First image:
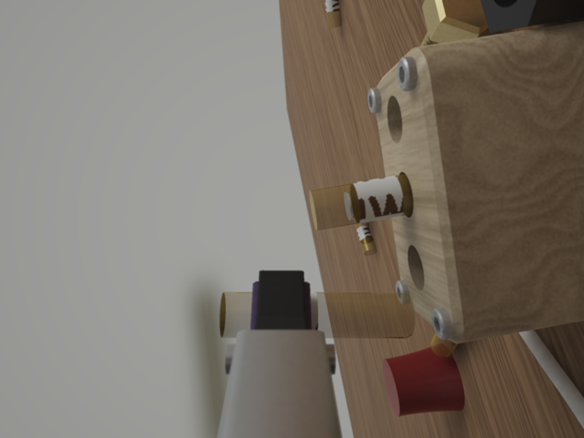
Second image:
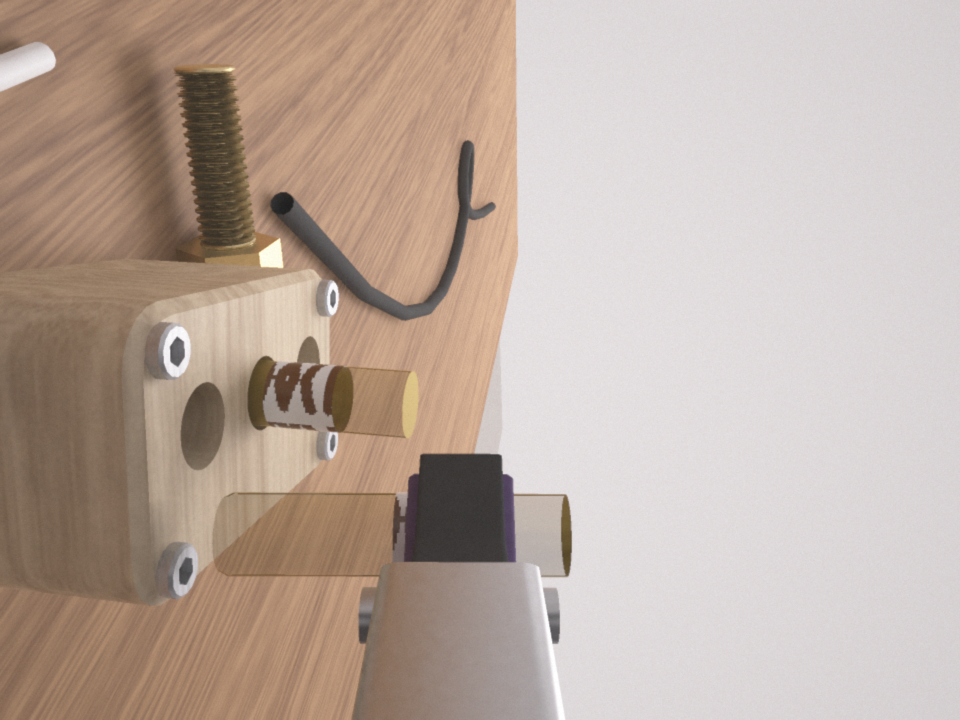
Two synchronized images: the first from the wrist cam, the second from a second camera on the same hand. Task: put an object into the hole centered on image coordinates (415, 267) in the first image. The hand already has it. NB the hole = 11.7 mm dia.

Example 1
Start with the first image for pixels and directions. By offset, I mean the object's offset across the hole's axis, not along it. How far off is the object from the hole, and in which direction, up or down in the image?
10.8 mm down

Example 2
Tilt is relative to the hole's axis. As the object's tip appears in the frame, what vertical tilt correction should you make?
Tip tilted up

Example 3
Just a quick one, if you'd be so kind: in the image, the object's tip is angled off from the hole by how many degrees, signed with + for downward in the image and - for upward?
+10°

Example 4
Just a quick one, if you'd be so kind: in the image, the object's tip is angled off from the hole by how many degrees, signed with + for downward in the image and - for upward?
+10°

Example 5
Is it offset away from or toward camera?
Toward
